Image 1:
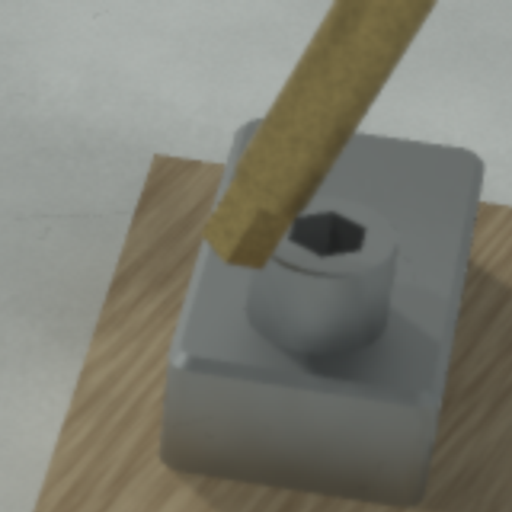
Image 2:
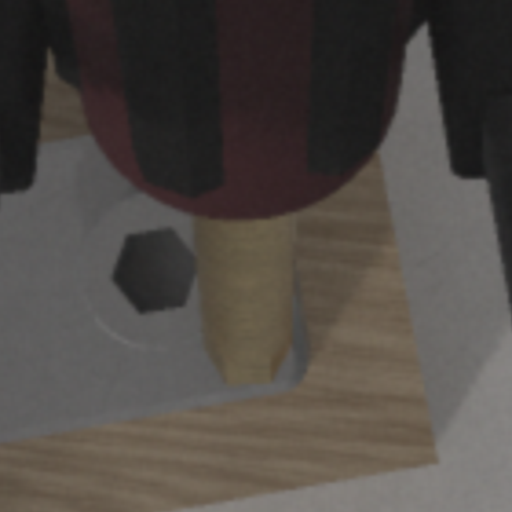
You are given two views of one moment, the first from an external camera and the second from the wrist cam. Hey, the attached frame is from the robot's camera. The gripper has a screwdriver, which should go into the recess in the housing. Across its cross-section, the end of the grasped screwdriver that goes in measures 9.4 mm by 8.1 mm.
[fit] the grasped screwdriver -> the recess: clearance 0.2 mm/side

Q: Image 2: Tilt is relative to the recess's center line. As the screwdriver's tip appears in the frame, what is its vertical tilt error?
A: Tip tilted down
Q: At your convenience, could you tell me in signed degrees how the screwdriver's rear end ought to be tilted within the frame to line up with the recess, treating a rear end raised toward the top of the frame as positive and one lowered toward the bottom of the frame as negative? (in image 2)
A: -21°
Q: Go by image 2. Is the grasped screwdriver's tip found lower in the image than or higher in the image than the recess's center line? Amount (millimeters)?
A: Lower, 8.0 mm
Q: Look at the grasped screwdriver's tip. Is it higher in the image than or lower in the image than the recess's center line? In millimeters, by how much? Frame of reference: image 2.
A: Lower, 8.0 mm
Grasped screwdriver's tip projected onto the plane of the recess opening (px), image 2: x=249, y=346
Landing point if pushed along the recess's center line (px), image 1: x=233, y=261
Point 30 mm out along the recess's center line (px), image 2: x=120, y=280
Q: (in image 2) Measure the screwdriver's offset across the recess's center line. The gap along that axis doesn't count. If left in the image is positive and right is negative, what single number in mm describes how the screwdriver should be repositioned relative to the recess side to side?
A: +10.2 mm
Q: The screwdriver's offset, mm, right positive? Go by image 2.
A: 10.2 mm
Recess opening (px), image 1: x=327, y=234
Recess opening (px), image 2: x=155, y=270
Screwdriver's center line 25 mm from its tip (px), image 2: x=245, y=268
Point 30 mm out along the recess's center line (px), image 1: x=359, y=4
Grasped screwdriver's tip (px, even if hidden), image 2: x=247, y=348
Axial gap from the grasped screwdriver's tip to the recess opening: 2.5 mm
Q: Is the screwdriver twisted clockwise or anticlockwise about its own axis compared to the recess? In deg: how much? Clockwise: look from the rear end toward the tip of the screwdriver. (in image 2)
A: Clockwise, 8 deg
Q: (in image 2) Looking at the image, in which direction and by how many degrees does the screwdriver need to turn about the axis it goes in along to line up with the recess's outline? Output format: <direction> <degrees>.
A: counterclockwise 8
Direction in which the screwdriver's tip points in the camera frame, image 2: [0.01, 0.51, 0.86]
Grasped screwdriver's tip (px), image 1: x=236, y=243
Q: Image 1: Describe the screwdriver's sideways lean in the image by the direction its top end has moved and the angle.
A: Right, 20°
